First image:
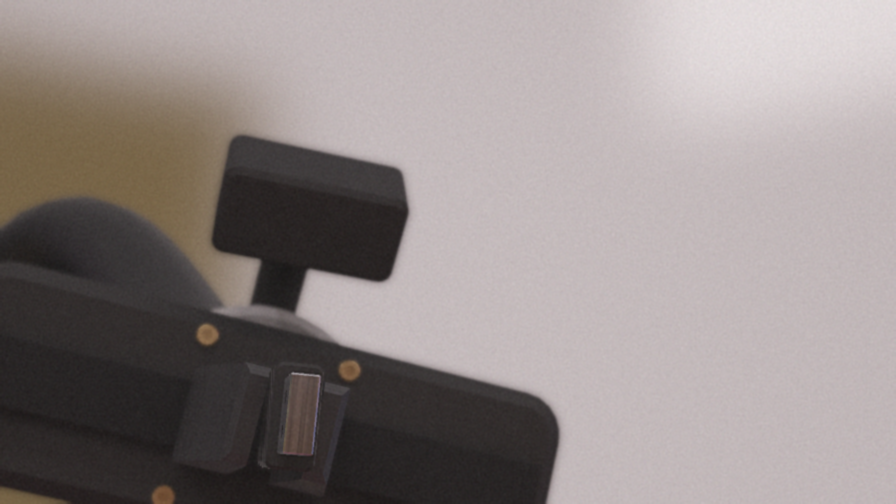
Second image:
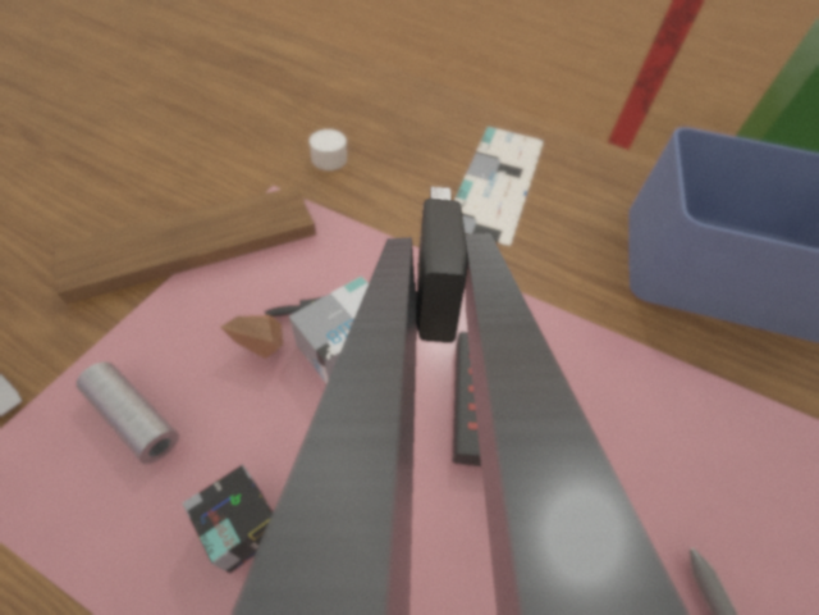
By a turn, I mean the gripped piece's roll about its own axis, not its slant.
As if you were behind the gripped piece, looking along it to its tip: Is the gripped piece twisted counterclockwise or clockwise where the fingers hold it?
Clockwise
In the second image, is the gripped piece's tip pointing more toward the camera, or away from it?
Away
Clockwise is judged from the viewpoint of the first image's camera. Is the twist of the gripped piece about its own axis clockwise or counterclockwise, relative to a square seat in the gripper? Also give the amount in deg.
Counterclockwise, 8°
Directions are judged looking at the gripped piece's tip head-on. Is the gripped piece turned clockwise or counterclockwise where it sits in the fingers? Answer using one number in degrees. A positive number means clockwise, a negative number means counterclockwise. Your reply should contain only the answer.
-8
